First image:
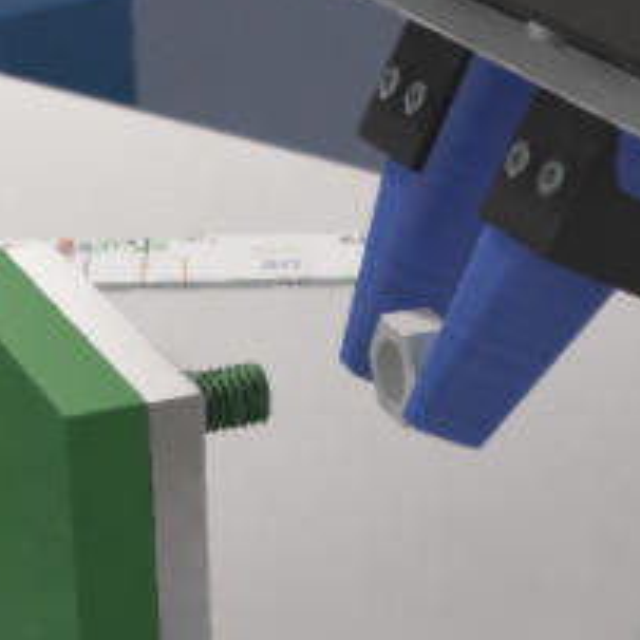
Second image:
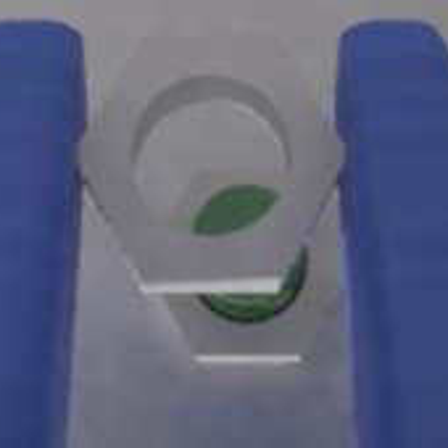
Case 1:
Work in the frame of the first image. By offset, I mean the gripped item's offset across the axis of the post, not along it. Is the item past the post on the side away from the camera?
Yes
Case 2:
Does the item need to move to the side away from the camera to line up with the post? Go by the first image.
No
